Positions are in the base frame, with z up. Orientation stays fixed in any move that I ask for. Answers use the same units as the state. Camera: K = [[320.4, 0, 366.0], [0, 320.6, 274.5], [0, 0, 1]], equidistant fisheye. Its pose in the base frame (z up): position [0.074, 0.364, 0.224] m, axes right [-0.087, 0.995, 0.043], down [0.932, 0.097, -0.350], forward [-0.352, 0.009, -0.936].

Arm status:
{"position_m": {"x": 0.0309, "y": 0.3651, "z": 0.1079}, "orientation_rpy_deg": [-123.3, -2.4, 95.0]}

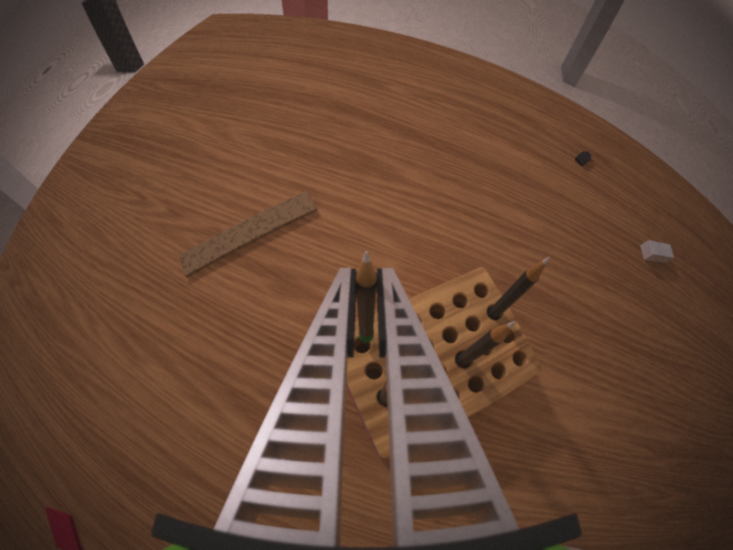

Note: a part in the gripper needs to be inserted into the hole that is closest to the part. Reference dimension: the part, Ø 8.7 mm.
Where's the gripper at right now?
{"x": 0.0309, "y": 0.3651, "z": 0.1079}

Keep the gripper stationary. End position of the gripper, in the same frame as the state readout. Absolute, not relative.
{"x": 0.0309, "y": 0.3651, "z": 0.1079}

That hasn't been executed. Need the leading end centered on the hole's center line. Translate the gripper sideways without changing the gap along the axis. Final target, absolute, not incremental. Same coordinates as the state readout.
{"x": 0.0353, "y": 0.3629, "z": 0.1082}
